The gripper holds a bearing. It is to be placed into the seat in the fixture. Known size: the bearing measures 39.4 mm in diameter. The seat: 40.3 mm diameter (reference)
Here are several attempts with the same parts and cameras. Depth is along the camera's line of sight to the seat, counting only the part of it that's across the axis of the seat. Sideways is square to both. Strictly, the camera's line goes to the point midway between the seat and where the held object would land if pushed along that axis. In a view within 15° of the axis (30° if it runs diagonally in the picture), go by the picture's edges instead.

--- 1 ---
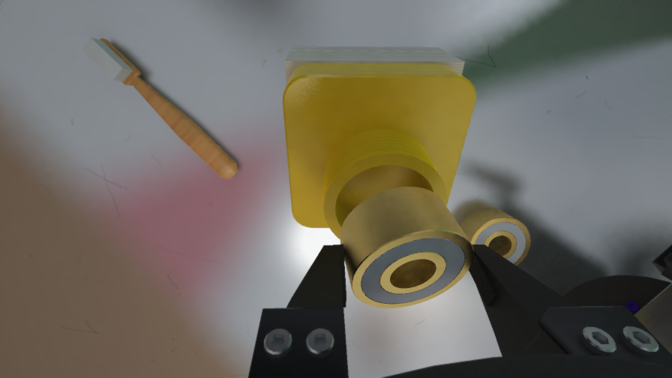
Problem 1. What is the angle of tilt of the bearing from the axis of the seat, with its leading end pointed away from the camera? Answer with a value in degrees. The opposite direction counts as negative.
-8
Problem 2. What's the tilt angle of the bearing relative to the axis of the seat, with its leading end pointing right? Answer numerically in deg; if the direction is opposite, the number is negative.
-7
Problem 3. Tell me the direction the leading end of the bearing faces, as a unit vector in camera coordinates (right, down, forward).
[-0.17, -0.64, 0.75]

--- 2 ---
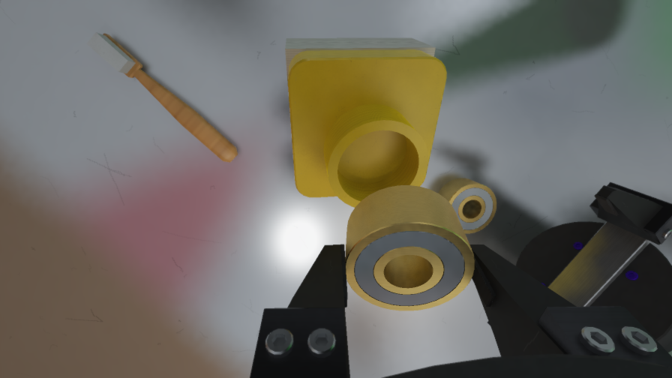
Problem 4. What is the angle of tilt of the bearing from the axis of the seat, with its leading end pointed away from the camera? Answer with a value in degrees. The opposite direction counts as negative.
5
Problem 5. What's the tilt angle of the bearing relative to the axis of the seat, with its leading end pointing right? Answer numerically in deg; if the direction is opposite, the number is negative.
10
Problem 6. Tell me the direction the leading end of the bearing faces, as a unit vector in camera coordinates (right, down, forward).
[0.08, -0.55, 0.83]

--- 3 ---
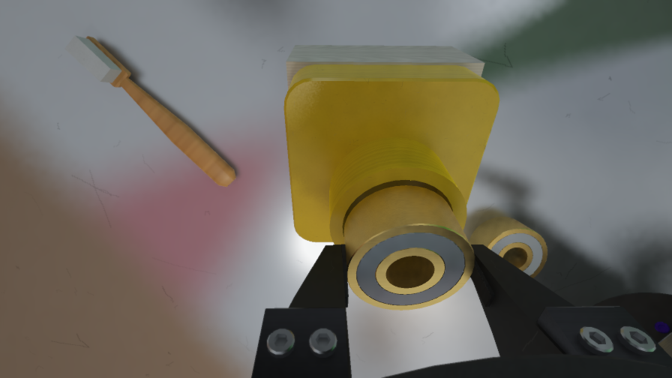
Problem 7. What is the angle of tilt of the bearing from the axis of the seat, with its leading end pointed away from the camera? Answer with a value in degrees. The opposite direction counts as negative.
0
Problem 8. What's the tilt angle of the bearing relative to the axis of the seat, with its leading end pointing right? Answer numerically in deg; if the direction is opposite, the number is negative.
0
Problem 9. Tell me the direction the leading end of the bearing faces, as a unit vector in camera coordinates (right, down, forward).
[-0.01, -0.57, 0.82]

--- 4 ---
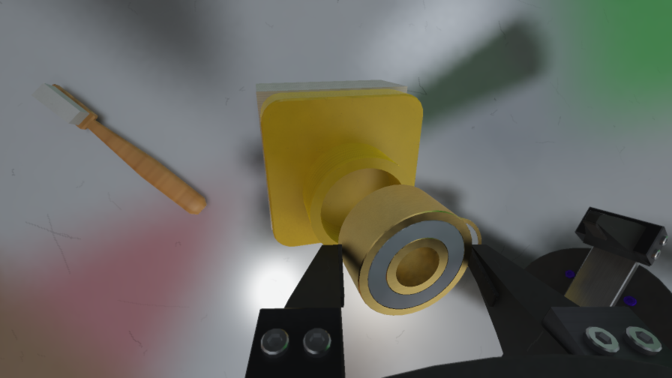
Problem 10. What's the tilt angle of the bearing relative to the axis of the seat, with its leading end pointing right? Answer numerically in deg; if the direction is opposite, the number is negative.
-3
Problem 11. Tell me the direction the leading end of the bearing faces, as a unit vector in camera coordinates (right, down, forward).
[-0.29, -0.41, 0.86]

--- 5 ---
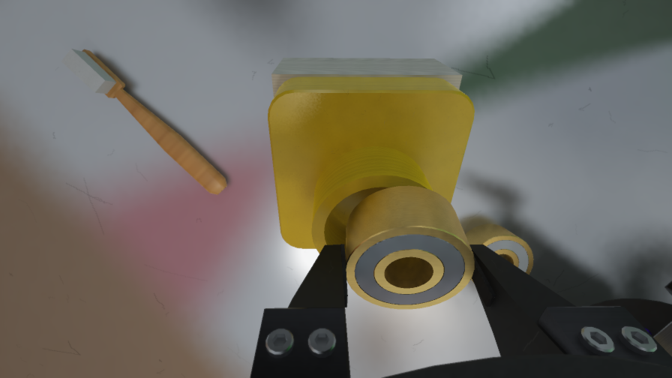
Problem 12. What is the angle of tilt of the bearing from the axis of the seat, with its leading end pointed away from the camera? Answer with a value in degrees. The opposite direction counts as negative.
-2
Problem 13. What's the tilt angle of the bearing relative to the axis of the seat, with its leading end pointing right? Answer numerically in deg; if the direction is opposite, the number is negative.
5
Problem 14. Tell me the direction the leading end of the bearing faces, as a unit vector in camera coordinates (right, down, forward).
[0.06, -0.59, 0.80]

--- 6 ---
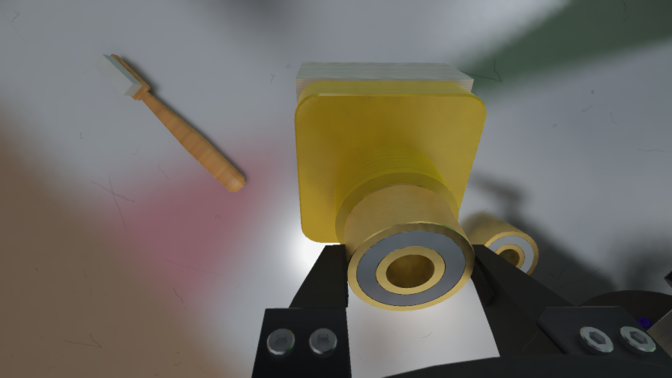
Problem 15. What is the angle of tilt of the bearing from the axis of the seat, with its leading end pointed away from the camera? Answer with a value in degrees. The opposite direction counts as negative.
0
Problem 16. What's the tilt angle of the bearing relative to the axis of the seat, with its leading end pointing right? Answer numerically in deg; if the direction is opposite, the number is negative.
0
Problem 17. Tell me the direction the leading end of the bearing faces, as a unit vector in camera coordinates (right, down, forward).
[-0.01, -0.55, 0.84]

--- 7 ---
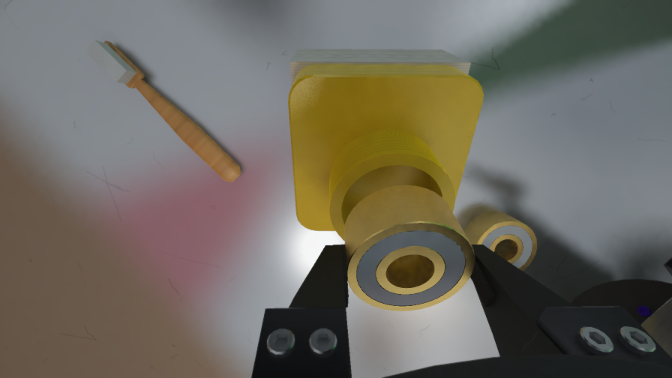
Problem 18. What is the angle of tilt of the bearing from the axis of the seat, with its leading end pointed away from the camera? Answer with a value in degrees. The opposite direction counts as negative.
0
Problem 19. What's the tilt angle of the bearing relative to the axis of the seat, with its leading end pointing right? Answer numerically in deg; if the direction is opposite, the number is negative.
0
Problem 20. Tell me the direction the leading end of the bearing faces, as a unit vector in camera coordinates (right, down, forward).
[-0.01, -0.55, 0.84]

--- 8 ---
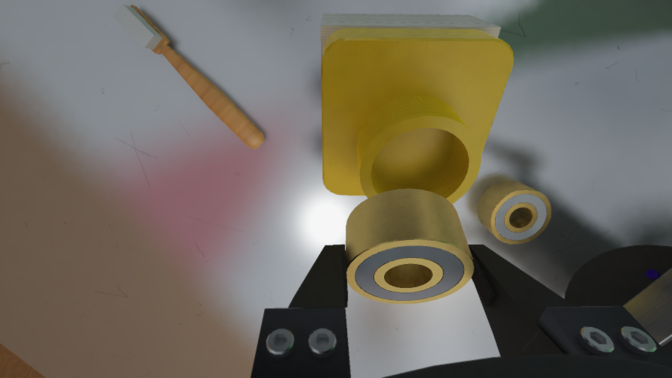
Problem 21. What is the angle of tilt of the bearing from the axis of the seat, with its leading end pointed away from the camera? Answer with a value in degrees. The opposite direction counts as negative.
-6
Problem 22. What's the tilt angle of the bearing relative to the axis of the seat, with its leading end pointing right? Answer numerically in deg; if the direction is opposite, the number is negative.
5
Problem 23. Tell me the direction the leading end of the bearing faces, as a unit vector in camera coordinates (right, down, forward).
[0.04, -0.71, 0.70]
